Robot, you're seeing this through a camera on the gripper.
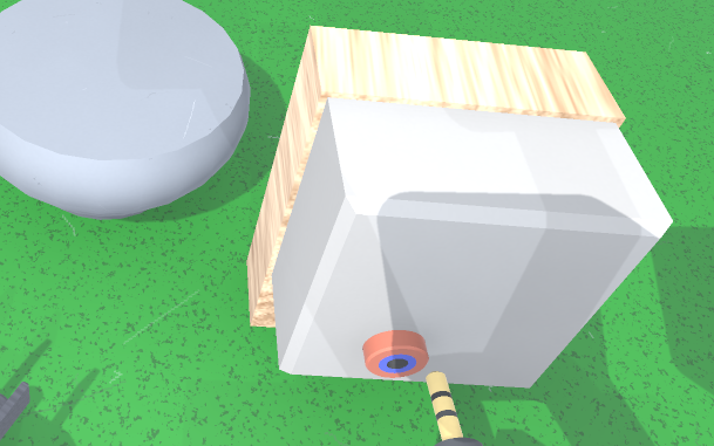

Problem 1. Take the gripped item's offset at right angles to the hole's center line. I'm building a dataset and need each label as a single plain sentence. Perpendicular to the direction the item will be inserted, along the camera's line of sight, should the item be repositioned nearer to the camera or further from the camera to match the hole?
It should be repositioned nearer to the camera.
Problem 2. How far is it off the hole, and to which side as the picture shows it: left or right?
6.0 mm to the right
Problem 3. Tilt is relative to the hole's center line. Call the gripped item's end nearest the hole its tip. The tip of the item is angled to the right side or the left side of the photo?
It is angled to the left side.
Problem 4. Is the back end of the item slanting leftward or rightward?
It slants rightward.
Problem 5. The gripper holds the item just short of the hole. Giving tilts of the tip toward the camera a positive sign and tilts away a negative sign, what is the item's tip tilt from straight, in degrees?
-6°
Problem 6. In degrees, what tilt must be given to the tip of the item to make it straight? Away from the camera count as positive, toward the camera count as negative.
-6°
